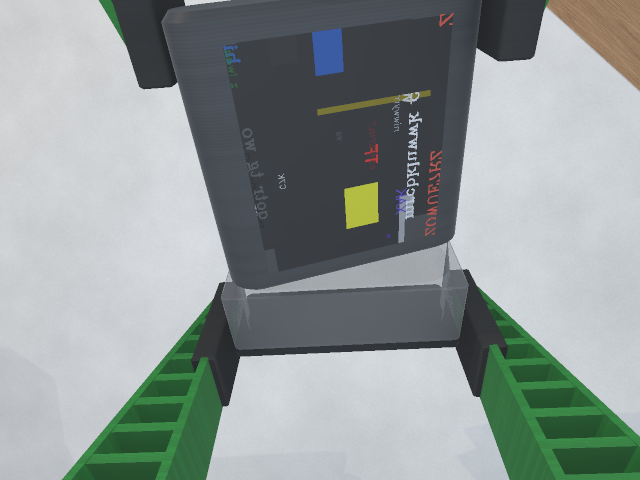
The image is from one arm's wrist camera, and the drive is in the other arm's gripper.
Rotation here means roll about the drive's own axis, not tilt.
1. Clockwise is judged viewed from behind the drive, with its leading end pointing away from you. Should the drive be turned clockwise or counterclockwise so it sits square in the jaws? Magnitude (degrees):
Clockwise, 16°
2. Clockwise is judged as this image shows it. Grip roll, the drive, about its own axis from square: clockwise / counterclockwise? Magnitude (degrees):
Counterclockwise, 16°
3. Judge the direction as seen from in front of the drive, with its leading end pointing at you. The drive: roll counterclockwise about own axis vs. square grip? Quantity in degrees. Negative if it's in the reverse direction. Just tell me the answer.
-16
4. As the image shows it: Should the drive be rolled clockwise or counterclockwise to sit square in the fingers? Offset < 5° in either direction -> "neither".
Clockwise
